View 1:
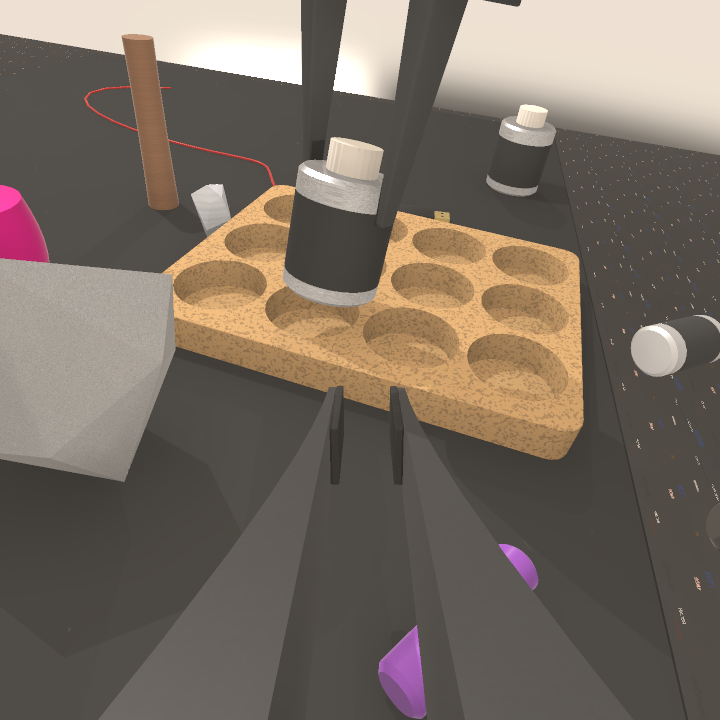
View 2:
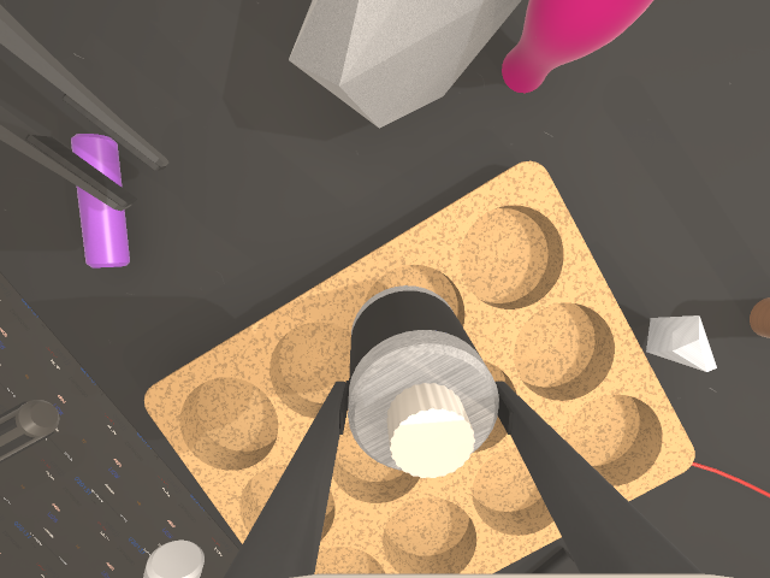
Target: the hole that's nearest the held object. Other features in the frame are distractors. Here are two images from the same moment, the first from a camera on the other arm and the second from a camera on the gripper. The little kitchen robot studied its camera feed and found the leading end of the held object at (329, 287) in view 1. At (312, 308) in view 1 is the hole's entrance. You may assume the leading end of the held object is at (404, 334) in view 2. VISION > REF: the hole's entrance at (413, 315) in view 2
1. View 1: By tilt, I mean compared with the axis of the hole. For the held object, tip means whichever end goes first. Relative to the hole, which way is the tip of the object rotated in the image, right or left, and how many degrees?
Left, 7 degrees
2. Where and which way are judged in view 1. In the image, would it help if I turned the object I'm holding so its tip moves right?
Yes
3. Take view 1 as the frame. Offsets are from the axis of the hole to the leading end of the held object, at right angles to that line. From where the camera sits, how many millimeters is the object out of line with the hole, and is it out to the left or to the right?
7.5 mm, to the right
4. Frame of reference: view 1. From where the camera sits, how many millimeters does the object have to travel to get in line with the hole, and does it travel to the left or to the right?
7.5 mm, to the left
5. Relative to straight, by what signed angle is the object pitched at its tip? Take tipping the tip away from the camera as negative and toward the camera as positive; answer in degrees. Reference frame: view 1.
+10°
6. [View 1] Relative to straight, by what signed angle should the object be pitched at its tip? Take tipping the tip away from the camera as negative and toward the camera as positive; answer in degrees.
-10°
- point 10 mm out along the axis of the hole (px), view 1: (313, 292)
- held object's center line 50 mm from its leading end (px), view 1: (349, 185)
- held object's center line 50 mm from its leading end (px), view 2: (422, 405)
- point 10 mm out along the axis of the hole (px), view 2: (415, 320)
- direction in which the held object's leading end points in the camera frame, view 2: [-0.06, -0.33, 0.94]
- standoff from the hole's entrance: 13.3 mm
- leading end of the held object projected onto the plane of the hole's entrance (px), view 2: (403, 327)
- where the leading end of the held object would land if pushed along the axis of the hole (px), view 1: (327, 310)
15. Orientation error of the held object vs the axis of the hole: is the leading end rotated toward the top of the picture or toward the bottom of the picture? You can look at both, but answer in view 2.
up
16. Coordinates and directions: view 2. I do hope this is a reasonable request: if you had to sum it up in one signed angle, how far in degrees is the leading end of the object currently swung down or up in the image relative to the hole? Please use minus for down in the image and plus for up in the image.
+12°
